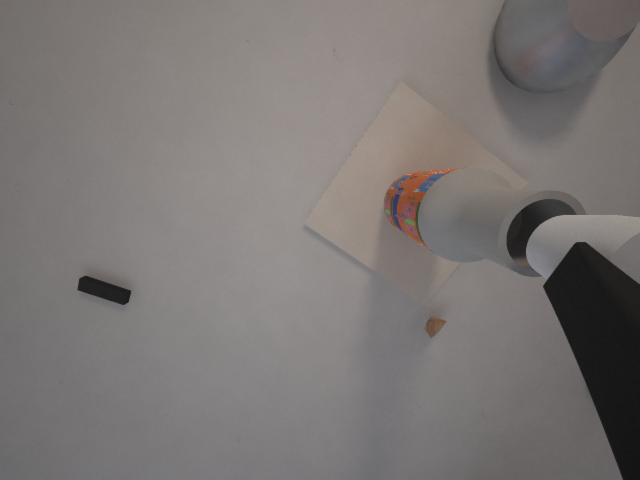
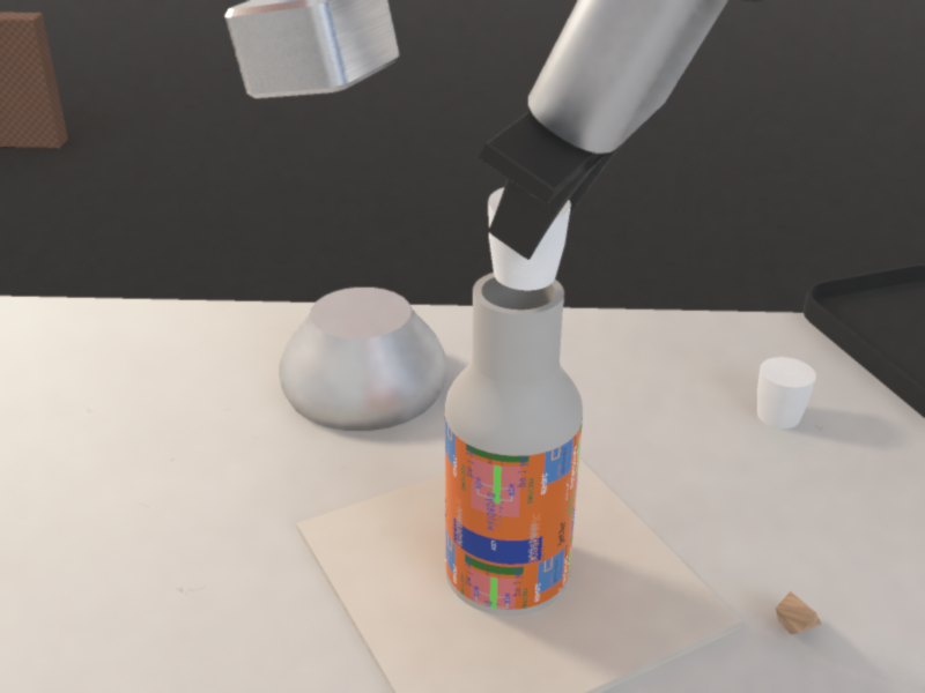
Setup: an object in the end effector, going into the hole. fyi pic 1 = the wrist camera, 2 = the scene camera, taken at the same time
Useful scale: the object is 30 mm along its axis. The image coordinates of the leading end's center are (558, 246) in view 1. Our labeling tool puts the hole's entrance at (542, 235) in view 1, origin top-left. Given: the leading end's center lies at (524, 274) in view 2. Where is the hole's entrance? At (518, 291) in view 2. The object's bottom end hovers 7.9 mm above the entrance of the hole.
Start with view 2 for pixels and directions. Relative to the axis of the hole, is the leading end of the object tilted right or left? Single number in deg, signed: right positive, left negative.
-1.3
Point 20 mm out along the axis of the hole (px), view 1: (595, 248)
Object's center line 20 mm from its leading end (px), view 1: (618, 265)
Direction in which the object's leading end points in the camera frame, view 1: [0.02, -0.25, 0.97]
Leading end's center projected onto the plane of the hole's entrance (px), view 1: (540, 241)

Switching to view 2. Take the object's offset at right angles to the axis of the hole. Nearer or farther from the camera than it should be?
nearer

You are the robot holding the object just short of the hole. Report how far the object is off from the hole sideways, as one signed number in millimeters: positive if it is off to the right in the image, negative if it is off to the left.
+2.0 mm

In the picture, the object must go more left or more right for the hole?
More left
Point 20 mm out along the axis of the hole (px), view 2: (520, 243)
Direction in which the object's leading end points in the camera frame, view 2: [-0.03, 0.83, 0.56]
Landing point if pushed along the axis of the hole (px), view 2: (523, 293)
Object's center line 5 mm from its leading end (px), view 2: (525, 262)

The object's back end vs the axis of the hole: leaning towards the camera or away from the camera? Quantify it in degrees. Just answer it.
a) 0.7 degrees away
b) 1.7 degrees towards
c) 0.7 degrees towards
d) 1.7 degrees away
b

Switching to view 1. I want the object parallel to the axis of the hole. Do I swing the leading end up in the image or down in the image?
Down

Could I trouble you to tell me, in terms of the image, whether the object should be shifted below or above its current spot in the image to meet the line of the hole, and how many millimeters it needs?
Above, 2.4 mm
